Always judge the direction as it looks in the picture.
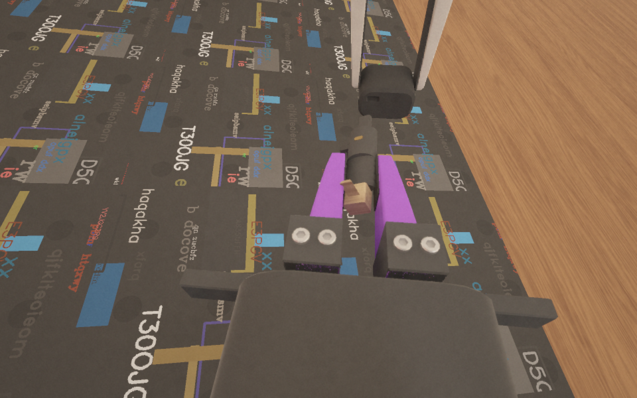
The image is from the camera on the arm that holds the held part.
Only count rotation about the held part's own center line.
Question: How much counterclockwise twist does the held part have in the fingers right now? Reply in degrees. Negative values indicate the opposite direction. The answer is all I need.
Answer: 26

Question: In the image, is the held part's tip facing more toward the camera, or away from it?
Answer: away
